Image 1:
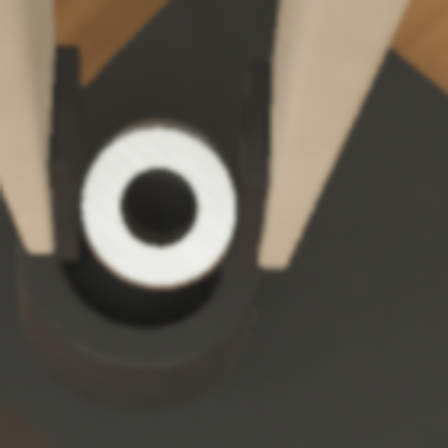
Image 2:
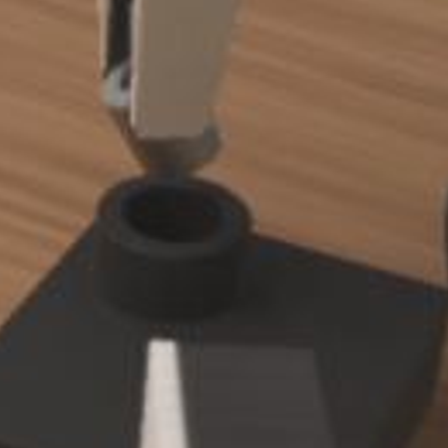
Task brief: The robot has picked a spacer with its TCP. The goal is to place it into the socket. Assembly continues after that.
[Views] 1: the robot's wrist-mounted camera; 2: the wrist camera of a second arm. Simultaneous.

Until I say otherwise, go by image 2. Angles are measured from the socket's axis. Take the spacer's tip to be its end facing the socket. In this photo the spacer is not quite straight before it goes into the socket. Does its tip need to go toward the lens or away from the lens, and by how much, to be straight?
Toward the lens, 7°
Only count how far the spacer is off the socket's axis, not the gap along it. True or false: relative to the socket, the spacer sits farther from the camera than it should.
False
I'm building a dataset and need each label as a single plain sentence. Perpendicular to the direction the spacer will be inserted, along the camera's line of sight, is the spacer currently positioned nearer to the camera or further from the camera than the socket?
It is positioned nearer to the camera.
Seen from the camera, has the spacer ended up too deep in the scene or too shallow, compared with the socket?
Too shallow
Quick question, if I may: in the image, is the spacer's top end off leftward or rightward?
It is off 29° leftward.
